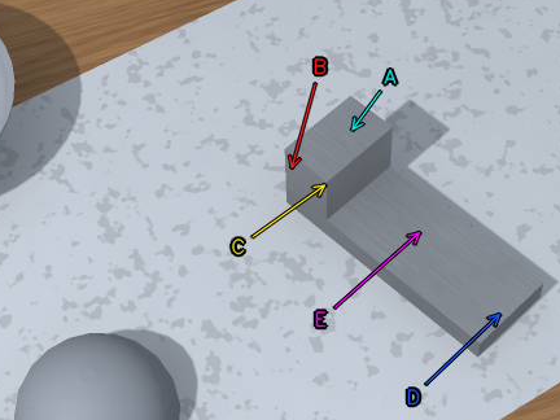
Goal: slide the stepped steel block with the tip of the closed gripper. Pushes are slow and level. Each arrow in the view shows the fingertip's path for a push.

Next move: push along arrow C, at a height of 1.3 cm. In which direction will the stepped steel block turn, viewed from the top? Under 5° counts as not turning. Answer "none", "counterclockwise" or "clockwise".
clockwise
